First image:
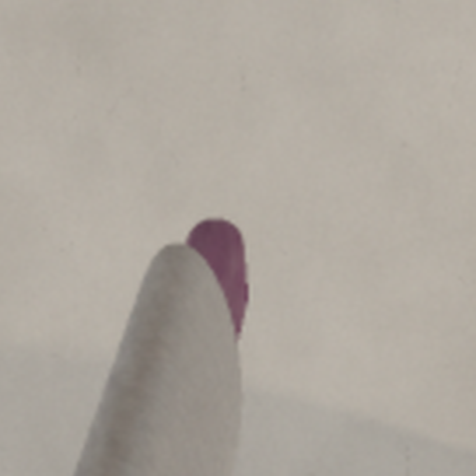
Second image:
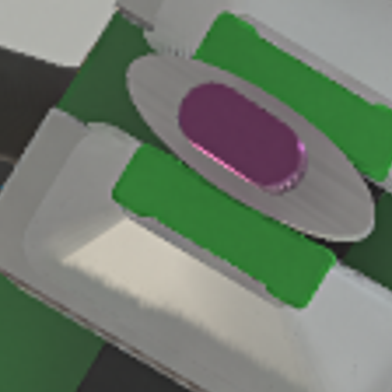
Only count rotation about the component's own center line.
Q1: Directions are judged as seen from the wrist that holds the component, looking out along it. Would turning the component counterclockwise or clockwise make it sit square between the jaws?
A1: clockwise
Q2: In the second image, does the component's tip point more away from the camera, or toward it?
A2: toward
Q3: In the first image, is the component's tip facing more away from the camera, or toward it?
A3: away
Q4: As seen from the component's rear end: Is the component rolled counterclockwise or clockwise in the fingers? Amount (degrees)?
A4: counterclockwise, 2.6°
